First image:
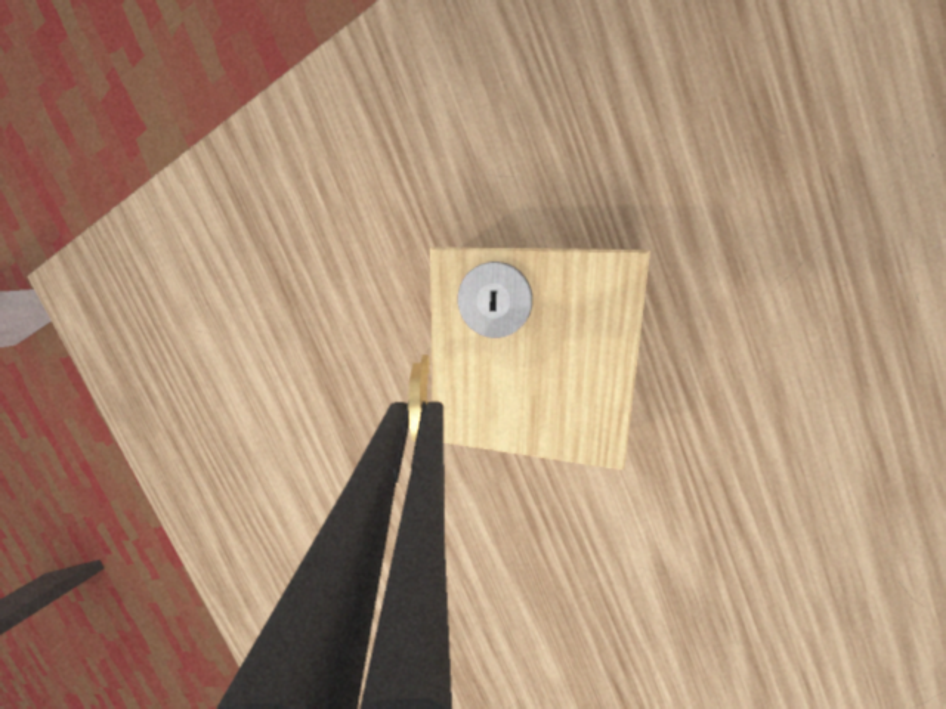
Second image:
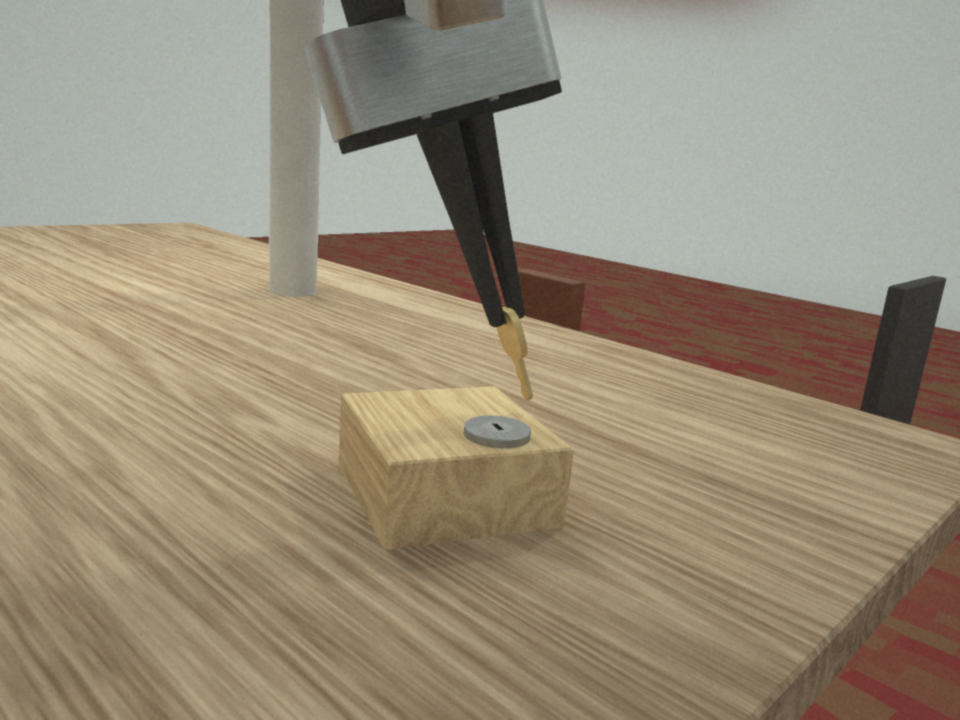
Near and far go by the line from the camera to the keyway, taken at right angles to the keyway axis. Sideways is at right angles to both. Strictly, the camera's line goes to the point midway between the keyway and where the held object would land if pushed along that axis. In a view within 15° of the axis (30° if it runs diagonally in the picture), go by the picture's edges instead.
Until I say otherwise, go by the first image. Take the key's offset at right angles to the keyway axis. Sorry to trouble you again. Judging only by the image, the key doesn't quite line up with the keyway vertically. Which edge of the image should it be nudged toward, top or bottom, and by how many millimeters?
Top, 8 mm
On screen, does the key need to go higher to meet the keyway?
Yes
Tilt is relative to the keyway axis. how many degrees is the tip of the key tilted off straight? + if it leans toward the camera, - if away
-11°
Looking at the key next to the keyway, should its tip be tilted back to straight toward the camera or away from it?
Its tip should be tilted back toward the camera.
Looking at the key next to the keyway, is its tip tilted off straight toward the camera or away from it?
Its tip is tilted off away from the camera.
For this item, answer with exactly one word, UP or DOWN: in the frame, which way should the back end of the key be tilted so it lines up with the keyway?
UP
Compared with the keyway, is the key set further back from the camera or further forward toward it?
Further back
